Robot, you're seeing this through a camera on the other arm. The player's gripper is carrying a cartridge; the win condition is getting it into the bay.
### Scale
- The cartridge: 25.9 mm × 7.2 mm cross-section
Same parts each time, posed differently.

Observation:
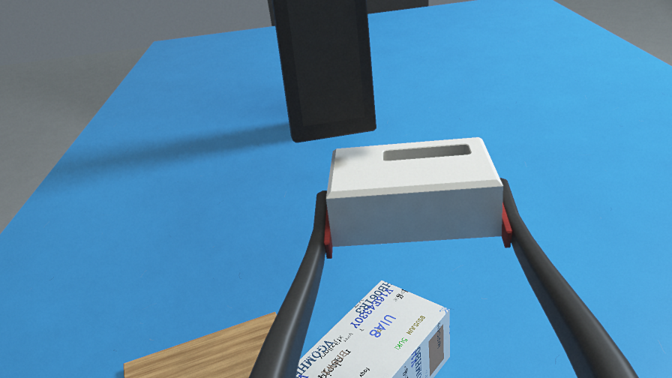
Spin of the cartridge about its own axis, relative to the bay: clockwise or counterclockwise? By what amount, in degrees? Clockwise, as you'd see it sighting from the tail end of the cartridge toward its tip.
Counterclockwise, 14.2°
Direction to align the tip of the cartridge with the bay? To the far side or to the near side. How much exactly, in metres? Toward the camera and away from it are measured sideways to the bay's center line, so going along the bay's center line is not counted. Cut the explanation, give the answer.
Near side, 0.001 m
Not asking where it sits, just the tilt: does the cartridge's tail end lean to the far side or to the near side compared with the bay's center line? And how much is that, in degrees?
Far side, 4.9°
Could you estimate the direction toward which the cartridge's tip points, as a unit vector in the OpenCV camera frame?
[0.10, 0.91, 0.39]
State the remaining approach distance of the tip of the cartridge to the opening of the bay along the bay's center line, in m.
0.008 m

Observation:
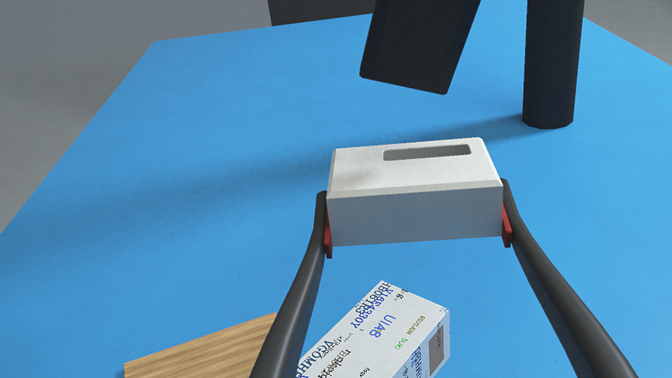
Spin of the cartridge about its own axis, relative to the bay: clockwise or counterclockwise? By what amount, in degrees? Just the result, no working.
Clockwise, 1.6°
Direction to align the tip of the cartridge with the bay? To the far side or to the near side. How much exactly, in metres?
0.000 m
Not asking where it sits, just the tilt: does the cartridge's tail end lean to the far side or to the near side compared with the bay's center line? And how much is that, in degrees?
Near side, 11.5°
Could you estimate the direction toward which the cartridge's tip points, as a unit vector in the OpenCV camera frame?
[-0.18, 0.74, 0.65]
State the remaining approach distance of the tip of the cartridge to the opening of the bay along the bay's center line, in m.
0.023 m

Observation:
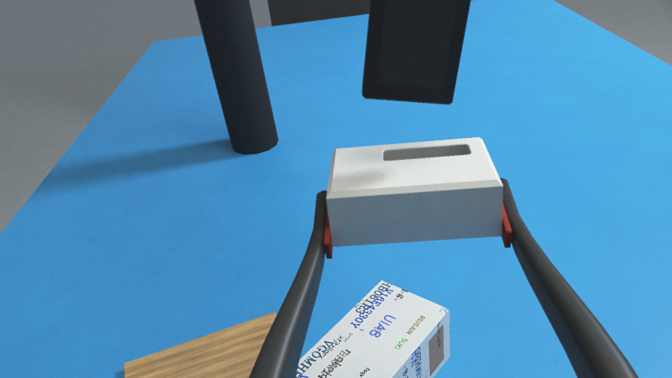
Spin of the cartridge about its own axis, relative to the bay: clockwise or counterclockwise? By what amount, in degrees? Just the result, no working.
Counterclockwise, 1.9°
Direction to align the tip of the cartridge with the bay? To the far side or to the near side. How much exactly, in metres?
Far side, 0.003 m
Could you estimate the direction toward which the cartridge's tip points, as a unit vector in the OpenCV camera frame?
[-0.07, 0.87, 0.49]
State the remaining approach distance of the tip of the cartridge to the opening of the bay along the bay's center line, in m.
0.019 m

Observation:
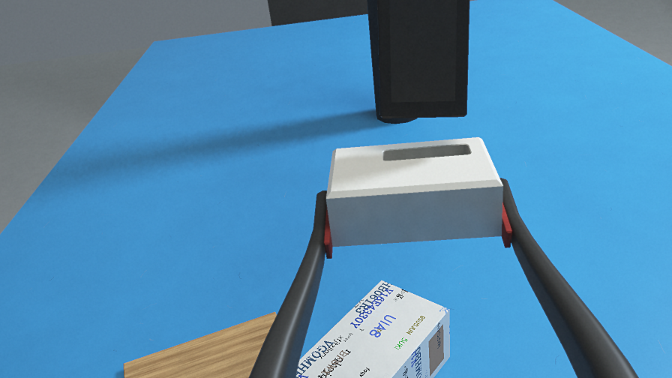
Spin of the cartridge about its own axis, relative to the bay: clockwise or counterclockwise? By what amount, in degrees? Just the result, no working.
Clockwise, 5.5°
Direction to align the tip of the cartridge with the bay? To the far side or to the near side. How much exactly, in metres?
Near side, 0.004 m
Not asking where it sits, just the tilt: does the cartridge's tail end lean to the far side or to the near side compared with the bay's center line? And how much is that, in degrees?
Far side, 10.1°
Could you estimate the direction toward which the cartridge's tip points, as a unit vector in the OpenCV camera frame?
[0.05, 0.95, 0.31]
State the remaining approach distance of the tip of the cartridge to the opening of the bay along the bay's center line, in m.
0.010 m

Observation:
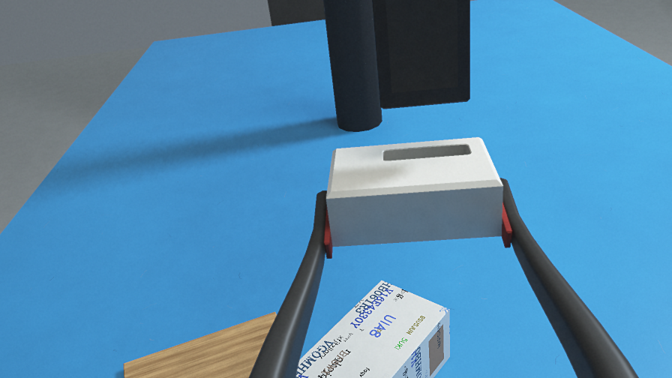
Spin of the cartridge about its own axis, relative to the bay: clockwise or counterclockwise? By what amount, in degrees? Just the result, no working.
Counterclockwise, 0.4°
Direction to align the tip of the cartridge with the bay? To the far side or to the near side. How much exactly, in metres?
0.000 m
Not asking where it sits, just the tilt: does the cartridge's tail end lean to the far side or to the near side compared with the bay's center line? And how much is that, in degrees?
0.0°
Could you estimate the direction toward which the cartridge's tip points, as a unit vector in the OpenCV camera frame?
[0.11, 0.88, 0.47]
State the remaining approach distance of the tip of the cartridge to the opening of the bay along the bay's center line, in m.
0.016 m

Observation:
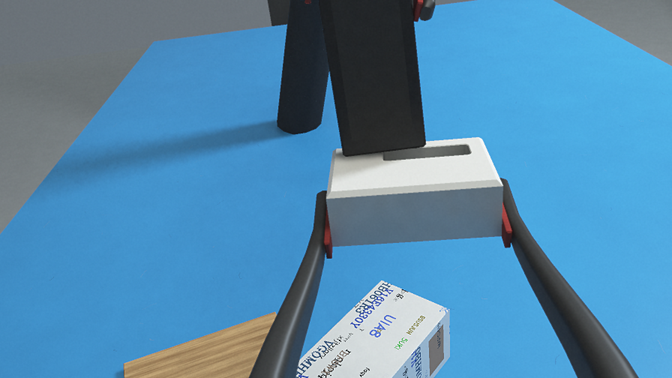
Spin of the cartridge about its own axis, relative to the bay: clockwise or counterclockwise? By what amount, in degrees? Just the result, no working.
0.0°
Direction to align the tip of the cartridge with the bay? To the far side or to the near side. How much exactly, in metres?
Near side, 0.002 m
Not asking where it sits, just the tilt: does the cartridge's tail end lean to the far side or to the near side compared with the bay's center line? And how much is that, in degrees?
Far side, 5.3°
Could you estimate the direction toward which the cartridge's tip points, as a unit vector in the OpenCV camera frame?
[0.16, 0.91, 0.38]
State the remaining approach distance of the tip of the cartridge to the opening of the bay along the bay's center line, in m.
0.001 m
